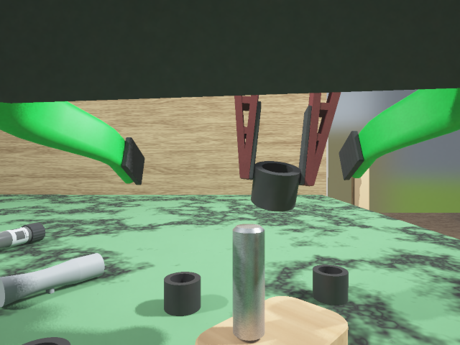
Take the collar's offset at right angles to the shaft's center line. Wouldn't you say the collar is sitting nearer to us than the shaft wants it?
No
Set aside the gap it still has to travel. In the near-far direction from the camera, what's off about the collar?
It's too far from the camera.
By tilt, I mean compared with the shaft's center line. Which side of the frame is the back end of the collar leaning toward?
Right
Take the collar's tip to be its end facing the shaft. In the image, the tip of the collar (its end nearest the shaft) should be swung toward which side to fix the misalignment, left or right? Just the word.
right
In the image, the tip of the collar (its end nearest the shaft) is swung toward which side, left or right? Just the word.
left
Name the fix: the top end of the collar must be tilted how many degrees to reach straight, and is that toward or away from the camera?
17 degrees away from the camera
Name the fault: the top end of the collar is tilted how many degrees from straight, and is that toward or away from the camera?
17 degrees toward the camera
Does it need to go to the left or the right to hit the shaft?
left
